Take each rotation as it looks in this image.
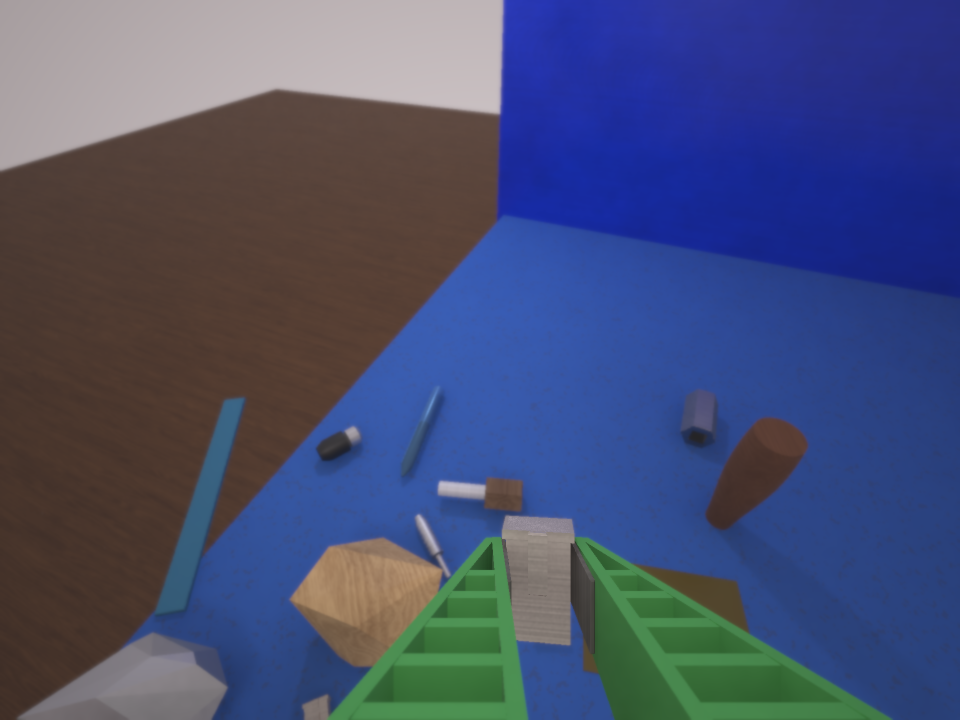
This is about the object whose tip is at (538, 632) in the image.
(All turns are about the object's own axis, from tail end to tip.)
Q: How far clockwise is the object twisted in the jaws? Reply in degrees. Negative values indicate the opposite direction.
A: 8
